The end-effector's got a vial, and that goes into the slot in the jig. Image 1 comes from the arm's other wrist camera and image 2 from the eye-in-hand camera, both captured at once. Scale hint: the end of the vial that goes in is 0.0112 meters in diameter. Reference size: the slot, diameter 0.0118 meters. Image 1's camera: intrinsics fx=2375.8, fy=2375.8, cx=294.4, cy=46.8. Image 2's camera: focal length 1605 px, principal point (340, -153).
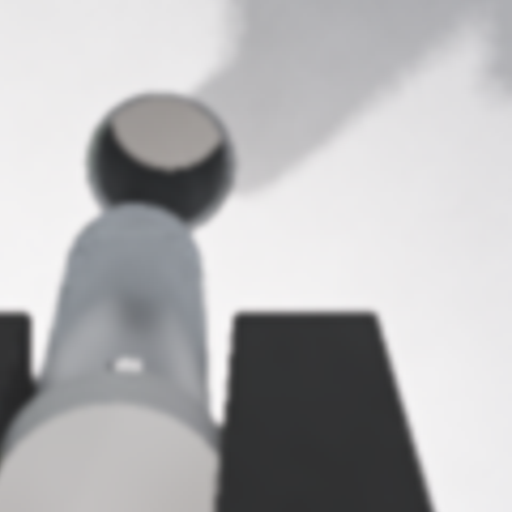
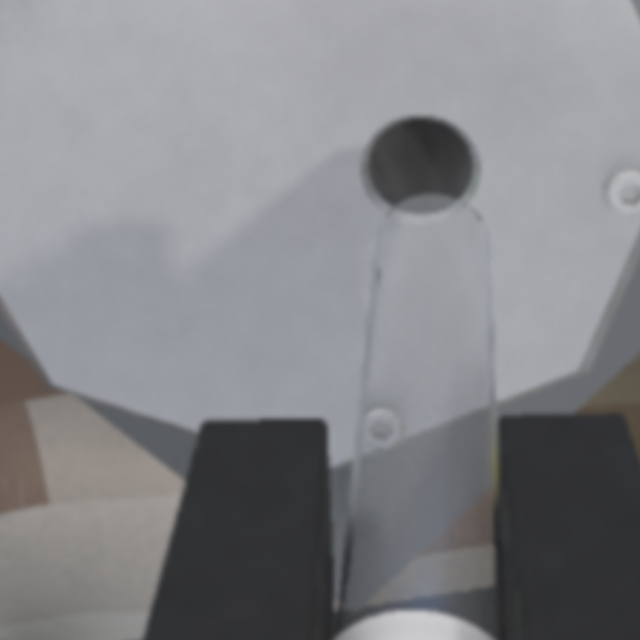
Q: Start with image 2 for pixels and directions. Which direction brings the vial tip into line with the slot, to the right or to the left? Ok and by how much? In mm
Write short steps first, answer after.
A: Tip at (433, 241), slot at (420, 170)
Gap along the axis ≈ 22.7 mm
Pushed straight in, it lands at (431, 137)
Its miss has a component of 11.1 px to the right
Scale that way ≈ 9.08 px/mm
Offset = 11.1 / 9.08 = 1.2 mm
=> Left, 1.2 mm

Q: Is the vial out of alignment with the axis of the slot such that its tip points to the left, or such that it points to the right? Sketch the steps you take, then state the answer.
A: Tip at (433, 241)
30 mm back along its center line: (426, 442)
If it were straight, that would be at (436, 432)
The difference has a component of 10.3 px to the left
At about 12.77 px/mm, that's 10.3 / 12.77 = 0.8 mm
Its back end leans asin(0.8 / 30) = 2° that way, so its tip points to the right
=> Right

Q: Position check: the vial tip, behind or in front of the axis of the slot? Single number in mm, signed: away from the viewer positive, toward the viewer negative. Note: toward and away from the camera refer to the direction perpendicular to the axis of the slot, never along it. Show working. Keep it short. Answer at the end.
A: Tip at (433, 241), slot at (420, 170)
Gap along the axis ≈ 22.7 mm
Pushed straight in, it lands at (431, 137)
Its miss has a component of 32.4 px toward the viewer
Scale that way ≈ 8.29 px/mm
Offset = 32.4 / 8.29 = 3.9 mm
=> -3.9

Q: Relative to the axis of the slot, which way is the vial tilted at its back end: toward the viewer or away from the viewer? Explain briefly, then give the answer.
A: Tip at (433, 241)
30 mm back along its center line: (426, 442)
If it were straight, that would be at (436, 432)
The difference has a component of 10.3 px away from the viewer
At about 11.06 px/mm, that's 10.3 / 11.06 = 0.9 mm
Its back end leans asin(0.9 / 30) = 2° that way, so its tip points toward the viewer
=> Away
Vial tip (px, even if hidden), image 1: (134, 272)
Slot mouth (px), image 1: (160, 165)
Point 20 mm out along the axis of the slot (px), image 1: (151, 216)
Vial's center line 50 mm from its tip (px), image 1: (118, 460)
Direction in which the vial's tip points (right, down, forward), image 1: [-0.05, -0.12, 0.99]
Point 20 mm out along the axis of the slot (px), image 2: (420, 262)
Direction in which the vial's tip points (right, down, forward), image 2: [0.07, -0.29, 0.95]
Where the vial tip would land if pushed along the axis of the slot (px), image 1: (146, 209)

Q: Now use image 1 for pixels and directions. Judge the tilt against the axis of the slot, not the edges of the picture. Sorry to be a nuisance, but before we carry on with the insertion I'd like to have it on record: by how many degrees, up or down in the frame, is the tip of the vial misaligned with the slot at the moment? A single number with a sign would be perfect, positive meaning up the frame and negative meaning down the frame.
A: -2°

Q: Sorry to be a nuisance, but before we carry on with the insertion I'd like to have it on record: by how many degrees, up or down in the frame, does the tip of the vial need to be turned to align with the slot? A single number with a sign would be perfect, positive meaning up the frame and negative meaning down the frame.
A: +2°
